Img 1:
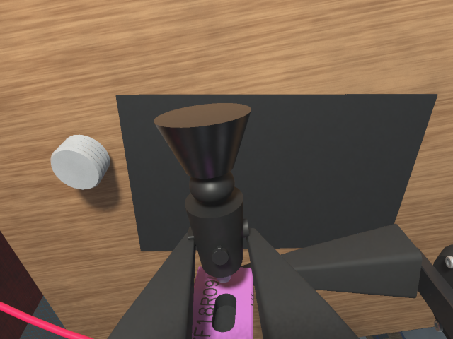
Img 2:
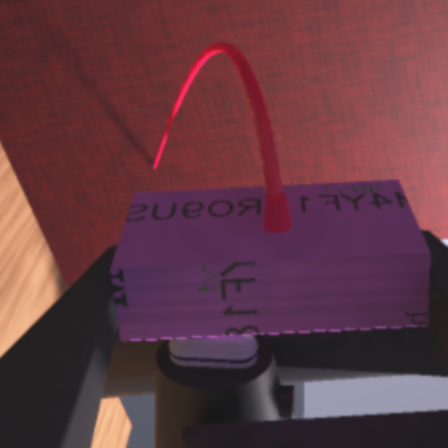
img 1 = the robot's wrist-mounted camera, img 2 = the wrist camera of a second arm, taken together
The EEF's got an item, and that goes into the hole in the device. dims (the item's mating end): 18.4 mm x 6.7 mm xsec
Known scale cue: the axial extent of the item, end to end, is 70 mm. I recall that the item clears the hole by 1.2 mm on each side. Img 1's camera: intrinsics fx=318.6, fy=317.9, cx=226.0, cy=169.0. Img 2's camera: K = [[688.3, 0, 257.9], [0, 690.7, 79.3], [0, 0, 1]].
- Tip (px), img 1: x=223, y=271
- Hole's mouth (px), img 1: x=224, y=311
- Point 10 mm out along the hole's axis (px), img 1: x=223, y=291
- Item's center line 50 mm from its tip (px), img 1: x=209, y=165
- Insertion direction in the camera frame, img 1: [0.04, 0.94, 0.33]
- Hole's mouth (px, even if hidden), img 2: x=280, y=296
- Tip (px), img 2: x=211, y=330
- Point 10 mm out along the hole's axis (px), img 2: x=282, y=337
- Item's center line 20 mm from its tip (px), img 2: x=219, y=402
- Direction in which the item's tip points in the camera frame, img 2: [-0.06, -0.92, -0.39]
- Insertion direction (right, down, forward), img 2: [-0.05, -0.94, -0.33]
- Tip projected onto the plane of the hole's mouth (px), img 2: x=208, y=295
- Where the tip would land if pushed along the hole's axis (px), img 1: x=224, y=287

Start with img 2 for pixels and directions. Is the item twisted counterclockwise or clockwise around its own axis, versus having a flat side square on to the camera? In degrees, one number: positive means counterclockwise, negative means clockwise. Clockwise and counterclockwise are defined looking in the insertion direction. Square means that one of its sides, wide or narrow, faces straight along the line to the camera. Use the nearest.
15

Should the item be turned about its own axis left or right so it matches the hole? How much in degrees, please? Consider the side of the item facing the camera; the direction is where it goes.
Right, 8°

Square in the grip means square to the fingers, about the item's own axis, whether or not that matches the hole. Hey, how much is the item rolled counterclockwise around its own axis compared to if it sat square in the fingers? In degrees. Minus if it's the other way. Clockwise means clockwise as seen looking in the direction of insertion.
0

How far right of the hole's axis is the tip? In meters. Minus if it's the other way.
-0.0143

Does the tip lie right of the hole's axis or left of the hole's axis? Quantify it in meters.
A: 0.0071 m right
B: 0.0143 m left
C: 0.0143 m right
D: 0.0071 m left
B

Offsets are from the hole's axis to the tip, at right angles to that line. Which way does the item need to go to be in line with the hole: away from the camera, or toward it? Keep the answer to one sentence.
It needs to go toward the camera.

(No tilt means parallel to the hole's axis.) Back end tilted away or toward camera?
away

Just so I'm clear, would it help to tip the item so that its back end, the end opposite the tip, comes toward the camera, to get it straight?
Yes

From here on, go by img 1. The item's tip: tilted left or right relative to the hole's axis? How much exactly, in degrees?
Right, 4°
